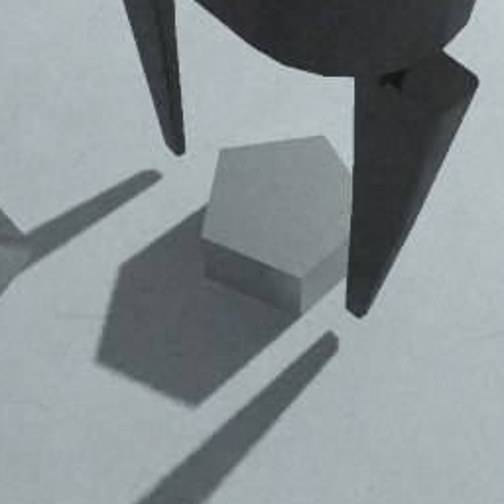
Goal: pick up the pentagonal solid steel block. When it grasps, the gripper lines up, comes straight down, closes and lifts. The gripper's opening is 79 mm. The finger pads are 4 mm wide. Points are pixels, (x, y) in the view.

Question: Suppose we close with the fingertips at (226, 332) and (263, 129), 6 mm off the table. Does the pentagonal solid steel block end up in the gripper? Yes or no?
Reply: Yes
